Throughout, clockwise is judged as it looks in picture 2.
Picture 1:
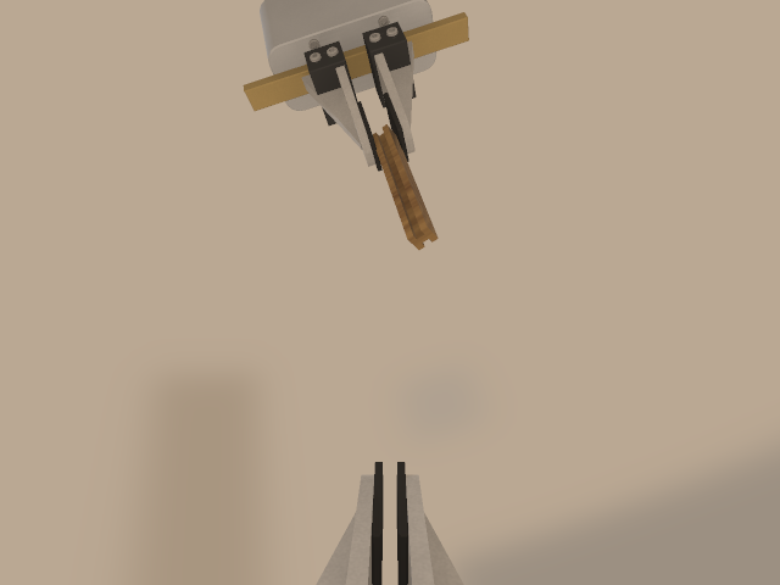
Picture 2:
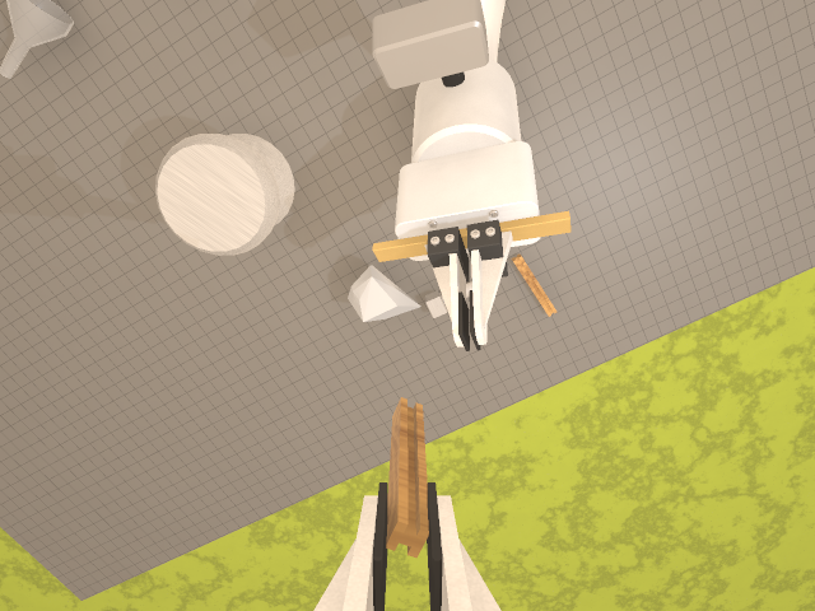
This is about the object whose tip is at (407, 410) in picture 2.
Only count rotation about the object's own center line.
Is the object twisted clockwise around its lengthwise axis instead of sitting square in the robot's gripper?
yes

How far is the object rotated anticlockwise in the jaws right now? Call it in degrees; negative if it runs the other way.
-22
